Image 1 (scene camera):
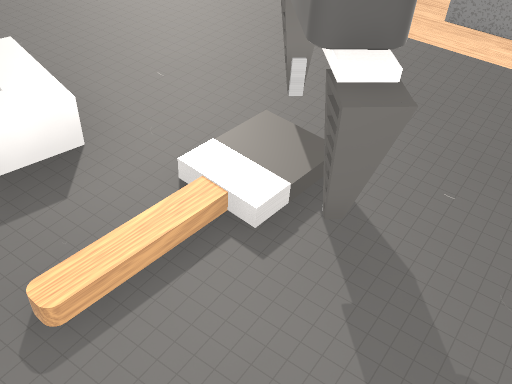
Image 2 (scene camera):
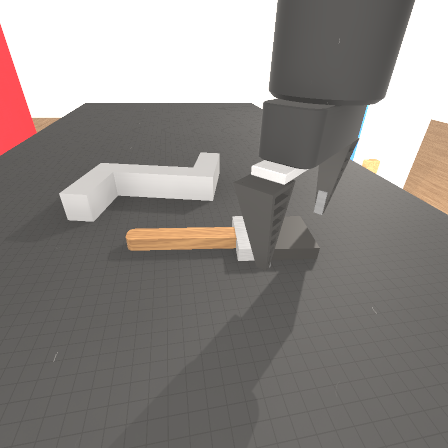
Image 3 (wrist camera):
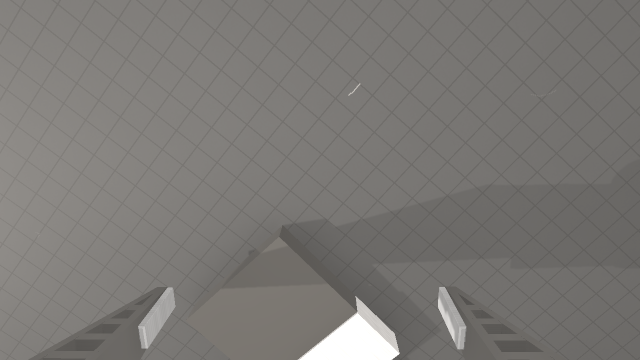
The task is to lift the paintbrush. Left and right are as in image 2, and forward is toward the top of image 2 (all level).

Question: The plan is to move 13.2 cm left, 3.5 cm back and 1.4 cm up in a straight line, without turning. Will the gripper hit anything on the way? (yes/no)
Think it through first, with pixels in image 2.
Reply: Path of the gripper's tip: (295, 235) to (127, 242)
Height above the table: 2.1 cm to 3.6 cm
Nothing is in the way.
Answer: no
